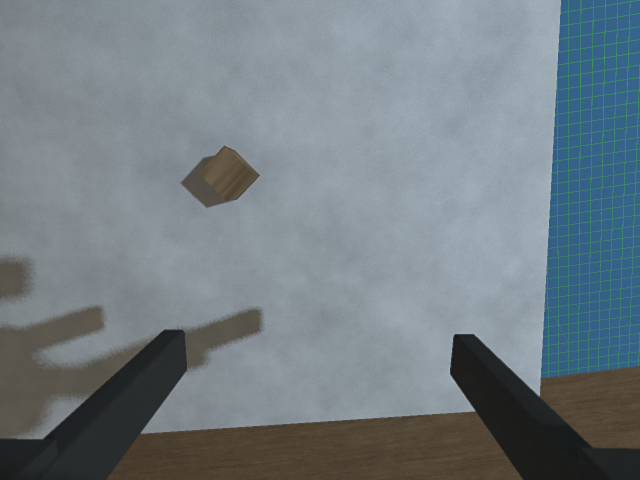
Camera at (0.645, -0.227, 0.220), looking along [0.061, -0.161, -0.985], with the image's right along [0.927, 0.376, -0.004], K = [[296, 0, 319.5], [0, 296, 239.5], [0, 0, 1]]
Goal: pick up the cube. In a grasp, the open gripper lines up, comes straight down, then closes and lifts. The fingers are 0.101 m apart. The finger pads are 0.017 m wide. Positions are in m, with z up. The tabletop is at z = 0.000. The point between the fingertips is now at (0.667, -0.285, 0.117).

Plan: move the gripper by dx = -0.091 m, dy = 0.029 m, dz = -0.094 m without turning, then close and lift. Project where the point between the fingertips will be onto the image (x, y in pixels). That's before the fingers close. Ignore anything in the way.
(208, 189)

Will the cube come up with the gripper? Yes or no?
No
